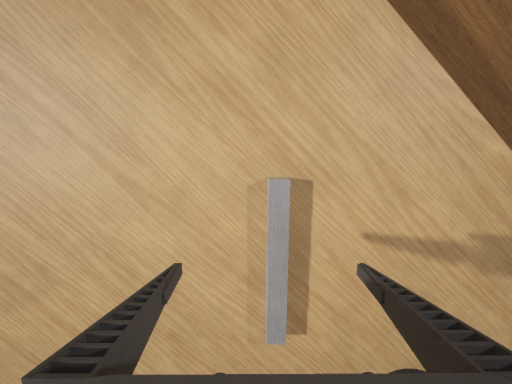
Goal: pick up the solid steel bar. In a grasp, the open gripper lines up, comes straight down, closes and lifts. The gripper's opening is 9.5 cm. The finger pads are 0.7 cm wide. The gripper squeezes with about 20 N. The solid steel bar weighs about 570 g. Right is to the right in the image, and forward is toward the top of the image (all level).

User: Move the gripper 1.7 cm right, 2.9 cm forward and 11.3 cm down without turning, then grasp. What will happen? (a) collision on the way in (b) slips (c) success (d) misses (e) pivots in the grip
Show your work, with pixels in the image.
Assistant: Open fingertips: (229, 183) and (330, 184)
Their height above the table: 1.3 cm
Way in: clear.
The fingers overlap it by 0.9 cm from their tips.
Width at the pads: 1.9 cm
Once gripped, the pads press on it head-on.
Weight: about 570 g
Center of mass: (276, 262), 7.9 cm horizontally from the middle of where it's gripped
That's more twist than the pads can resist.
Answer: e

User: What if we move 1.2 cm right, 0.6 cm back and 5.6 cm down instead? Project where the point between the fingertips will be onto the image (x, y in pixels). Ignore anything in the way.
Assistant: (281, 241)

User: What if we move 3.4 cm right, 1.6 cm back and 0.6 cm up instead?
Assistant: (334, 300)
